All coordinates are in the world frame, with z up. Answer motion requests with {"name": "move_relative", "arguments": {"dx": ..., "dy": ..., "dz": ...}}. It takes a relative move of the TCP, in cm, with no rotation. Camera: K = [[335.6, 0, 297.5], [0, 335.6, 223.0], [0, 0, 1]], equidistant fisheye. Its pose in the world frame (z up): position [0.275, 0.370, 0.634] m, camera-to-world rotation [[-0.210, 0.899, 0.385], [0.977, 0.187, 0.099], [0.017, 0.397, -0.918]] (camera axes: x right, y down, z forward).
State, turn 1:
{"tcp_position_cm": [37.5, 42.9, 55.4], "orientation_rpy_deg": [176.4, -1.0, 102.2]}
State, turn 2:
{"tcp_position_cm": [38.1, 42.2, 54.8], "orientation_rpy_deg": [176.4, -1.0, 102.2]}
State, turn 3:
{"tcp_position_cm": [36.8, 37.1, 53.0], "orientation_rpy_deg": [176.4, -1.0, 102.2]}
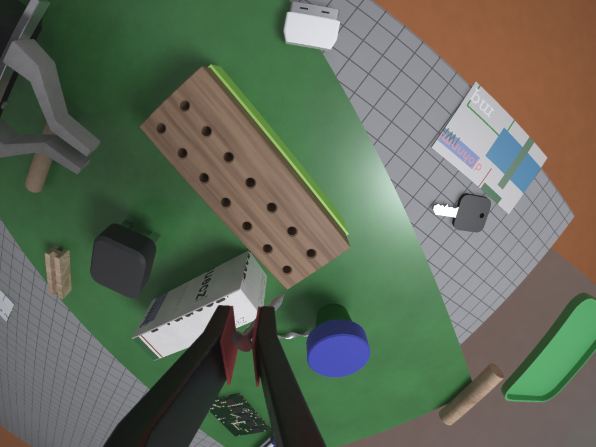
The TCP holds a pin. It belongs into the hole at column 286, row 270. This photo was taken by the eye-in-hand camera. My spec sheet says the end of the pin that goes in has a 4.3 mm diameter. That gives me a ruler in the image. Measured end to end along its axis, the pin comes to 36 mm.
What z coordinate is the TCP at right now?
53.0 cm
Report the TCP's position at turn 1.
[37.5, 42.9, 55.4]
